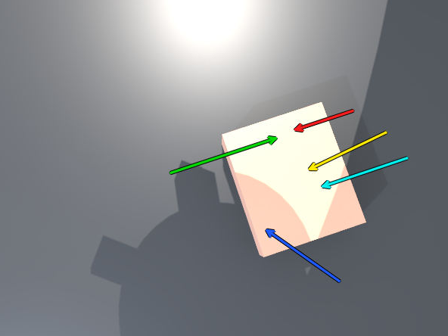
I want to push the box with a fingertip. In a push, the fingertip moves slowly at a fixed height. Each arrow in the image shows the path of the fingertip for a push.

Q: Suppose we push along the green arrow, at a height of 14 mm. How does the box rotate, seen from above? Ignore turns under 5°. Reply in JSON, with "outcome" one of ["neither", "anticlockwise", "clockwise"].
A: {"outcome": "clockwise"}
